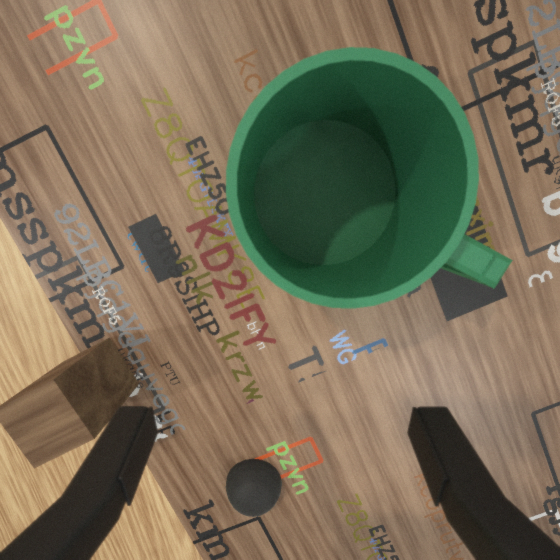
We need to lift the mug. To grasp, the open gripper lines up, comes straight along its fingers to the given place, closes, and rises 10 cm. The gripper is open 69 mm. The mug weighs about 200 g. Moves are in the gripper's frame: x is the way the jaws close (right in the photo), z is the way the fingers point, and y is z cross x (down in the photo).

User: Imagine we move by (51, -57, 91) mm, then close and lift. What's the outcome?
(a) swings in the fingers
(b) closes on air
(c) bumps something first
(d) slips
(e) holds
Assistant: e

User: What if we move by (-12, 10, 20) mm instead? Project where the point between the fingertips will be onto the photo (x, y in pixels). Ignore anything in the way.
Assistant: (245, 393)

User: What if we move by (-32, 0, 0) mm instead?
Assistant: (165, 419)
